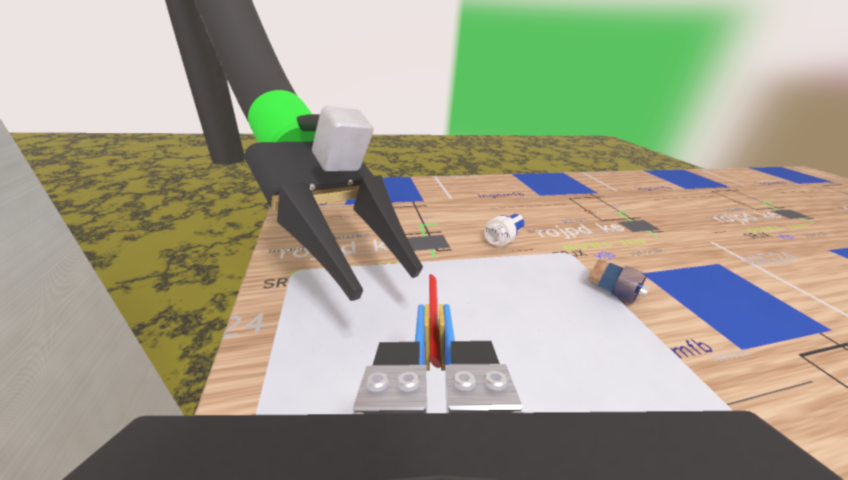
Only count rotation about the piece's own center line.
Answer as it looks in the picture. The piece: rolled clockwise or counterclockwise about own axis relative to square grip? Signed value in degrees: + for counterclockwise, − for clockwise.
28

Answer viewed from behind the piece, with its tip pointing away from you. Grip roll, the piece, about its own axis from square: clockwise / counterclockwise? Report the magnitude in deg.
Counterclockwise, 28°

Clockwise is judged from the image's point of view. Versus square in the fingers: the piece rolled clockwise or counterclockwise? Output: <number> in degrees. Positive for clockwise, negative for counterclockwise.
-28

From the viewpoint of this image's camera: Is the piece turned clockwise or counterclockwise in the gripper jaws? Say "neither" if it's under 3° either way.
Counterclockwise
